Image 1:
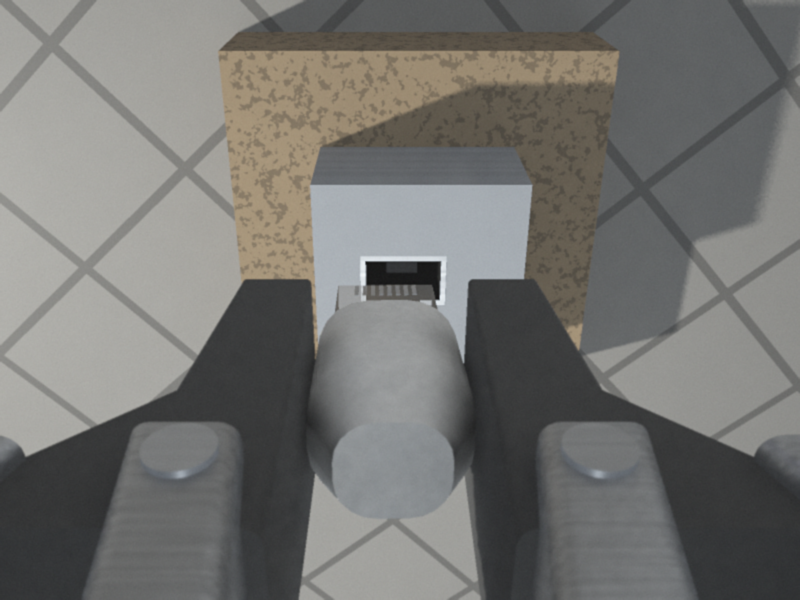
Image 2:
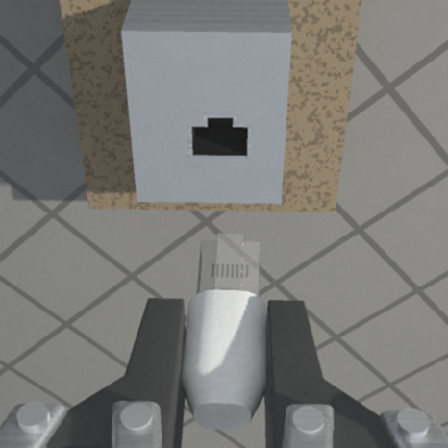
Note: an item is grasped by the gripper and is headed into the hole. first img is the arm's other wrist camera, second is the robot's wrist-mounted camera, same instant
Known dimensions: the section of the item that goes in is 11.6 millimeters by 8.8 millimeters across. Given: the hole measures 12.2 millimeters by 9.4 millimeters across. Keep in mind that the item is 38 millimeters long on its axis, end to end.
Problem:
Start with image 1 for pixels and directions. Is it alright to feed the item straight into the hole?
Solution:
No. Swing the item's rear end 9 degrees further from the camera, pivoting on its tip. Move the item 2.6 mm to the right and 9.5 mm further from the camera. Then slide it straight in.
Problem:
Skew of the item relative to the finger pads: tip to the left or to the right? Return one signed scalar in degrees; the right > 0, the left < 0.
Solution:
-1
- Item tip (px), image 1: (385, 309)
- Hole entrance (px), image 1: (403, 281)
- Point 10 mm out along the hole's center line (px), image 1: (404, 310)
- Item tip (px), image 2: (230, 251)
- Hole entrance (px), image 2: (219, 141)
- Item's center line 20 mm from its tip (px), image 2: (226, 331)
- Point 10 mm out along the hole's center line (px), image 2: (218, 165)
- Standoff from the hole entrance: 26.8 mm
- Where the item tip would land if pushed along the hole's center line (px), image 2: (232, 178)
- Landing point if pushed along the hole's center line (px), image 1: (386, 226)
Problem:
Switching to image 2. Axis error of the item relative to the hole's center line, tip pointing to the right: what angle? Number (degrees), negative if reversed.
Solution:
1
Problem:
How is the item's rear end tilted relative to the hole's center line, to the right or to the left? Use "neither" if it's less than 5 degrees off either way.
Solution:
neither
